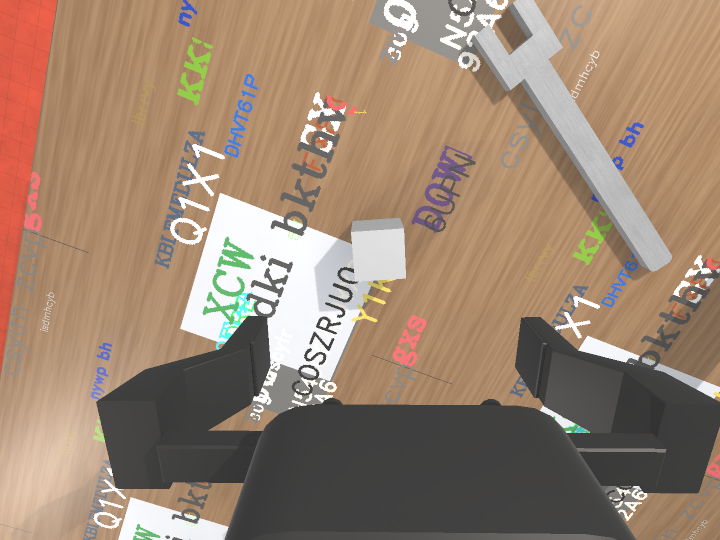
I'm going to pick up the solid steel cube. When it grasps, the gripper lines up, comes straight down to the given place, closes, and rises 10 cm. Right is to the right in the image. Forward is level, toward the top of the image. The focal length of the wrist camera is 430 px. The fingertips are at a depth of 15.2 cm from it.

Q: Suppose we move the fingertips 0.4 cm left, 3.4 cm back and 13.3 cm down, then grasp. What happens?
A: The fingers miss it, and close on air.
